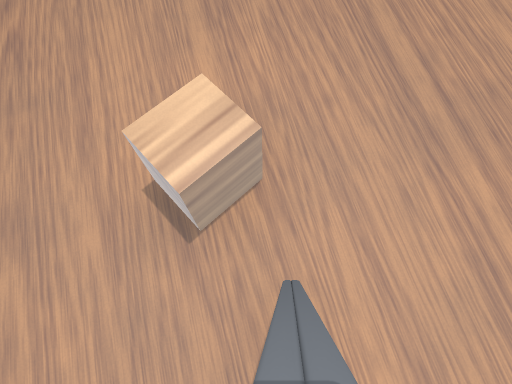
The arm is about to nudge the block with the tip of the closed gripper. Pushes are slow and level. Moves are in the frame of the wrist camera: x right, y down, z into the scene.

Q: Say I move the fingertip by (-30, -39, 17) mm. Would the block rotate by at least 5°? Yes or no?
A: No

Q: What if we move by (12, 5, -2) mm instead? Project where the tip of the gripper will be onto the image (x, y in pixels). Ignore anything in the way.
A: (323, 300)

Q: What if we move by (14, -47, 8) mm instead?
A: (323, 166)

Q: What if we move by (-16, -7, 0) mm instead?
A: (250, 268)
